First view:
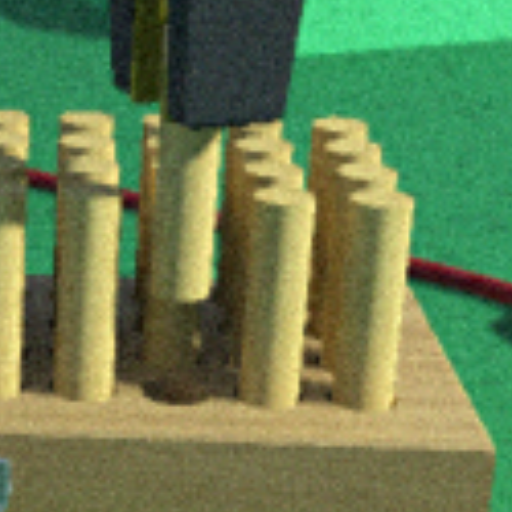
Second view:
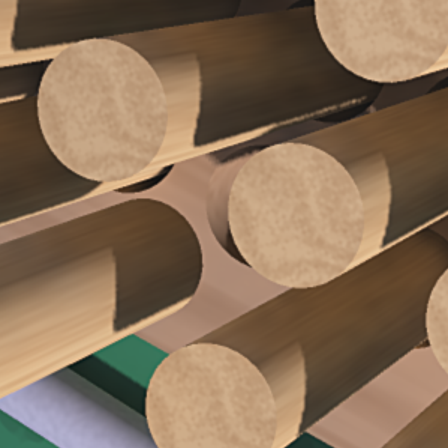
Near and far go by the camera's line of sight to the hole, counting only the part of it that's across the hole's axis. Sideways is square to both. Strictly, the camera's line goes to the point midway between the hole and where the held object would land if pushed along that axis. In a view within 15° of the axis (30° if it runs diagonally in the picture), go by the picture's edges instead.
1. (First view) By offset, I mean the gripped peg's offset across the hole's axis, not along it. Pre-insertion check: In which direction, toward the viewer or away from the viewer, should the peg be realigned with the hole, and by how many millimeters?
Away from the viewer, 1 mm

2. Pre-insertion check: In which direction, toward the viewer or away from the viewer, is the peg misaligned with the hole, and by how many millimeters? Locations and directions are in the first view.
Toward the viewer, 1 mm
